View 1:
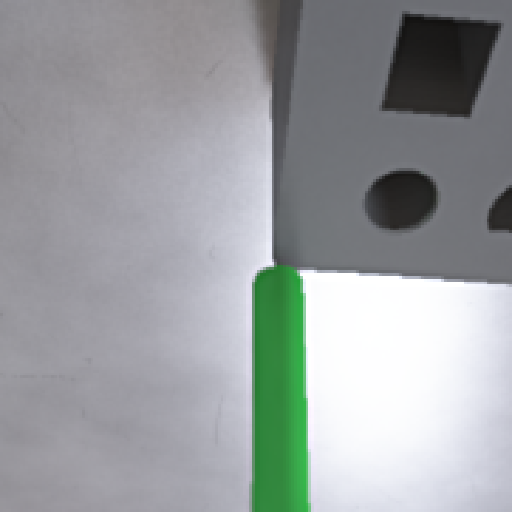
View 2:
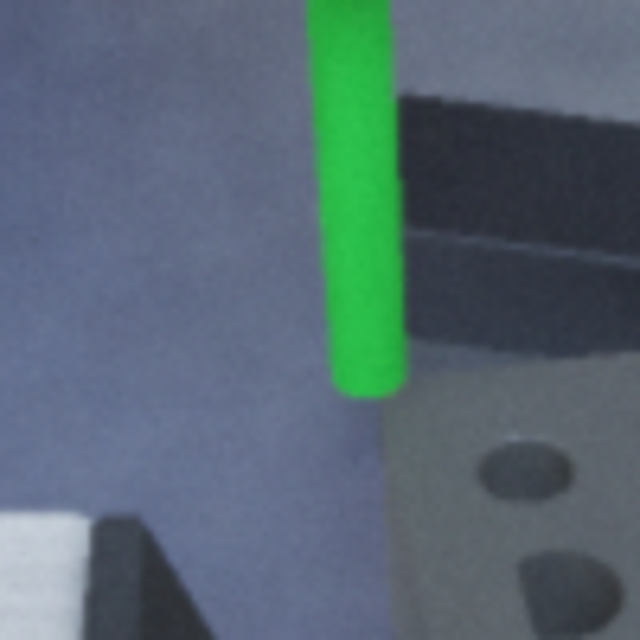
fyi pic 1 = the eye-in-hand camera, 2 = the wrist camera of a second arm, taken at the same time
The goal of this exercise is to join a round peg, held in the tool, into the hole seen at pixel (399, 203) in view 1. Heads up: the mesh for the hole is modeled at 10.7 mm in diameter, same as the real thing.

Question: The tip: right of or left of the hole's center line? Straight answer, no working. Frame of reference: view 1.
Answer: left
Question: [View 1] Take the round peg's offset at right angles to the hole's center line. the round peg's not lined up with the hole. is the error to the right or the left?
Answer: to the left
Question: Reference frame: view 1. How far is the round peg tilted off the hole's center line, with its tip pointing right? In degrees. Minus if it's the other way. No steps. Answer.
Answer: 0
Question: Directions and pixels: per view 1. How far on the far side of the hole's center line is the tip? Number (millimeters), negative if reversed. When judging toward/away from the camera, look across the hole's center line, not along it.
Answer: 12
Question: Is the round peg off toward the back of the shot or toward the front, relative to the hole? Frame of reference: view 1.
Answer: Toward the back
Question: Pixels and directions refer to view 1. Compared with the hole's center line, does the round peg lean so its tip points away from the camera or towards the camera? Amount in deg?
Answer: 0°
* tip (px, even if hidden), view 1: (278, 281)
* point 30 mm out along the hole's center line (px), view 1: (414, 368)
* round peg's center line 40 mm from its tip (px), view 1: (280, 496)
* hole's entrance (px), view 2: (526, 467)
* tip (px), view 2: (369, 378)
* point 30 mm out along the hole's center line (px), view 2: (526, 252)
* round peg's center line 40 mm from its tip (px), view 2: (353, 84)
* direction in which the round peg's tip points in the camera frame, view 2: [-0.03, 0.76, 0.65]
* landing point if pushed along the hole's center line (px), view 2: (370, 389)
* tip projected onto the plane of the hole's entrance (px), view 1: (278, 273)
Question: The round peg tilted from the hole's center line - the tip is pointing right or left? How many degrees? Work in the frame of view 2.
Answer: 0°
